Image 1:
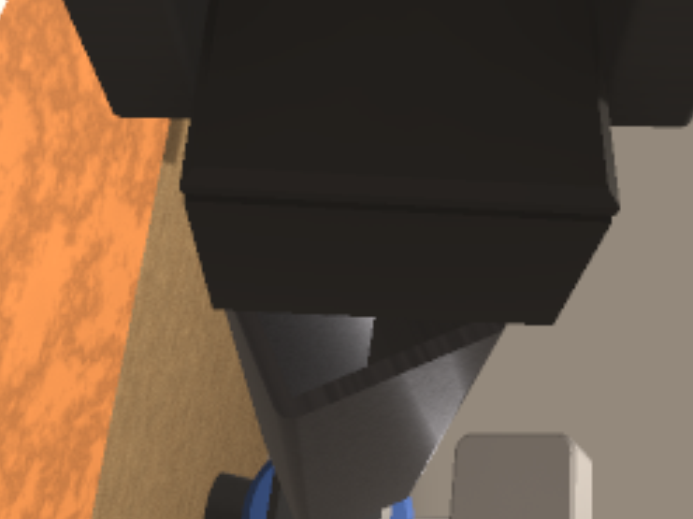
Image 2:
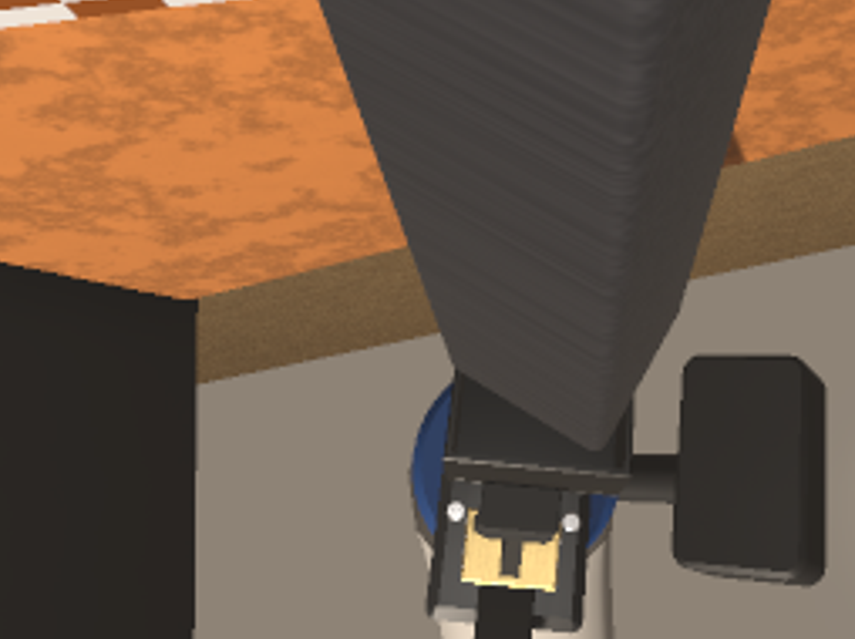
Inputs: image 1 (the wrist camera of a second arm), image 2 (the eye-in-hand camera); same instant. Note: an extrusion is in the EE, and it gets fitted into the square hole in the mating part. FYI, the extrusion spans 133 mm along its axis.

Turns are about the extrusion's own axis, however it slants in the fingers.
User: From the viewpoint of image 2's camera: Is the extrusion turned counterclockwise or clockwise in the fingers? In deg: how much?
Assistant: 31° clockwise
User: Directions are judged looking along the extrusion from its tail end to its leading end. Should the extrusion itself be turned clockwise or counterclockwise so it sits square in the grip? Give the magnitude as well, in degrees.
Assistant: 31° counterclockwise
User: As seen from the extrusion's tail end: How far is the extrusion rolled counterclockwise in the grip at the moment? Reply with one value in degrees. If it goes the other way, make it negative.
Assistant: -31
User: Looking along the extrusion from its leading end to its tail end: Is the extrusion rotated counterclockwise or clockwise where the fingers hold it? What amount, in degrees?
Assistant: 31° counterclockwise
